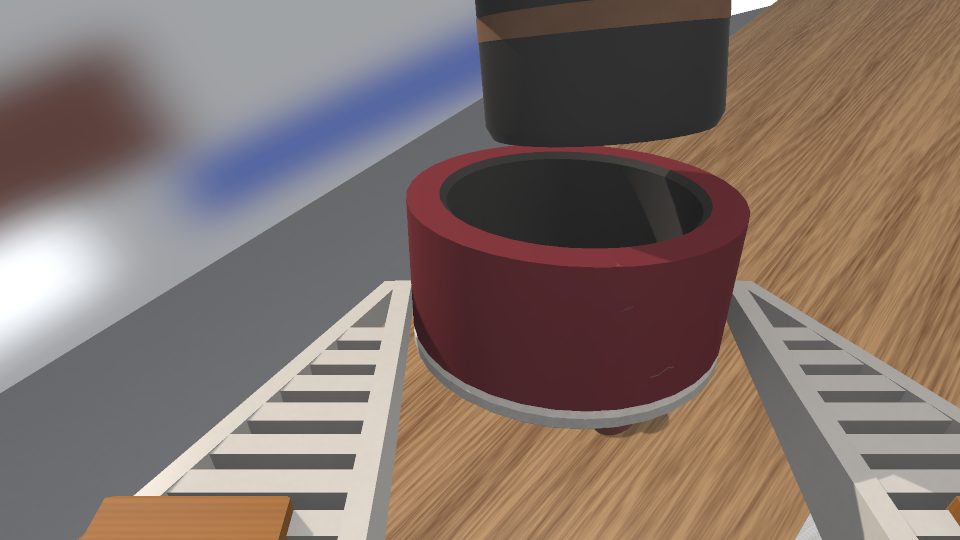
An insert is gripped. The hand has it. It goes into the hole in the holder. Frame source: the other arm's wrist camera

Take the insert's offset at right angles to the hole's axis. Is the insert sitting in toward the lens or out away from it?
out
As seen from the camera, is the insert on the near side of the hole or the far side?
far
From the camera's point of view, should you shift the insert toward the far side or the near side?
The near side
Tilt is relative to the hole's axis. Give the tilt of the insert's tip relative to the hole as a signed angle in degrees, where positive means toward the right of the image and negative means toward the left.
+7°
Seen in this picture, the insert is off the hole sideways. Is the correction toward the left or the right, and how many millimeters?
Toward the left, 3.2 mm
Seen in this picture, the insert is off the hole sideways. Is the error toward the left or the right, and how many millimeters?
Toward the right, 3.2 mm
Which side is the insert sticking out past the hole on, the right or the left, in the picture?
right
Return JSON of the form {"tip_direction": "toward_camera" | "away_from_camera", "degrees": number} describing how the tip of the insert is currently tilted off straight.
{"tip_direction": "toward_camera", "degrees": 7}
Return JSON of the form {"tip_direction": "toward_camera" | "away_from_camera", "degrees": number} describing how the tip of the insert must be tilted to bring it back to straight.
{"tip_direction": "away_from_camera", "degrees": 7}
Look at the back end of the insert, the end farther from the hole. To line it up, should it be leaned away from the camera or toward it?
Toward it
